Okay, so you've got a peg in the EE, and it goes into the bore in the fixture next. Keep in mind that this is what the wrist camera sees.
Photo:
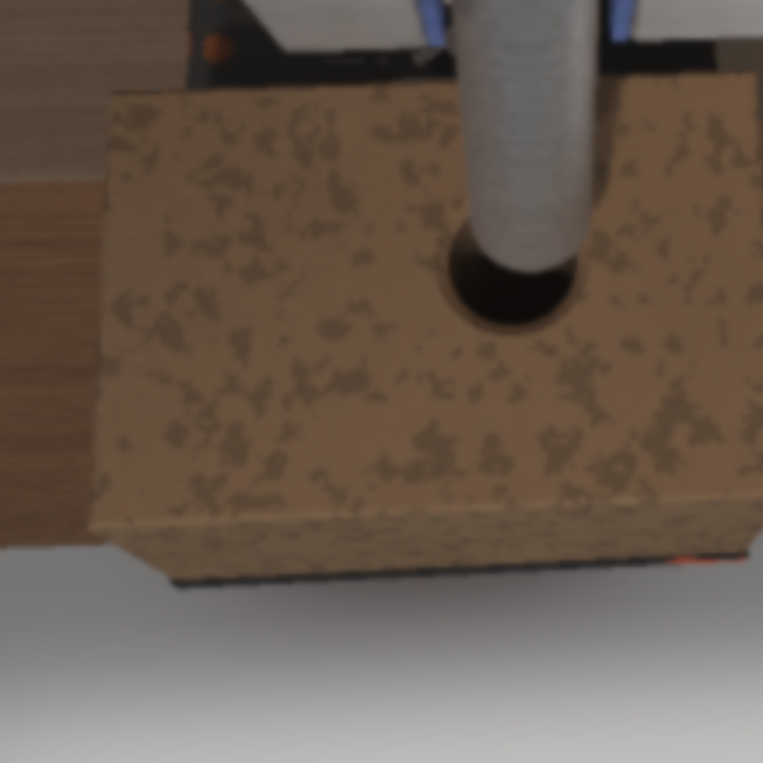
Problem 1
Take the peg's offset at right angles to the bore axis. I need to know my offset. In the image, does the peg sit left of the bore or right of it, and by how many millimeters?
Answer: Right of it, 2 mm

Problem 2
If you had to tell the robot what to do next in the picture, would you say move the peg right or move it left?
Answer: I'd say move it left.

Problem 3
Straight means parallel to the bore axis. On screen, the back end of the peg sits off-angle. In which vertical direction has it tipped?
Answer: Up

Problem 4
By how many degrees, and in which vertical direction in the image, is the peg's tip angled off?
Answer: 9° down
